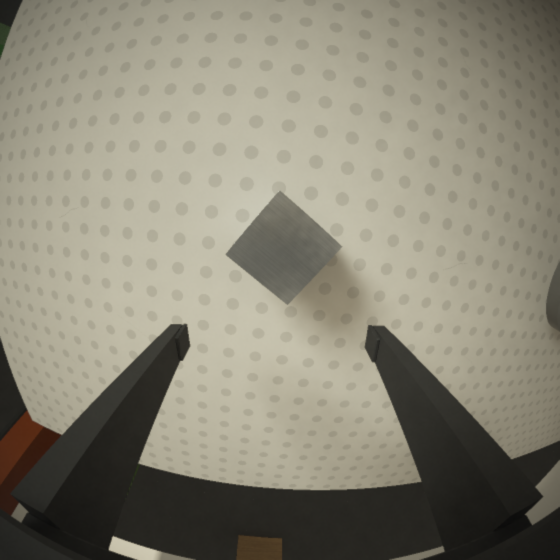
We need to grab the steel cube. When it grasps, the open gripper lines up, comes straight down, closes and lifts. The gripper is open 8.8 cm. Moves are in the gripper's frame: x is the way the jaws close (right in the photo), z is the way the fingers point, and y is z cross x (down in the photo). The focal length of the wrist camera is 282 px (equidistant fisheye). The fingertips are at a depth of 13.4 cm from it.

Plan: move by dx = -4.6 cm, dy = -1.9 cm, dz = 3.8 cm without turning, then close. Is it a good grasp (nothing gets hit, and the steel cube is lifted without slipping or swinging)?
No.

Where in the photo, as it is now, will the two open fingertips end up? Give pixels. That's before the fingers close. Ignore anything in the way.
[137, 275] and [275, 276]
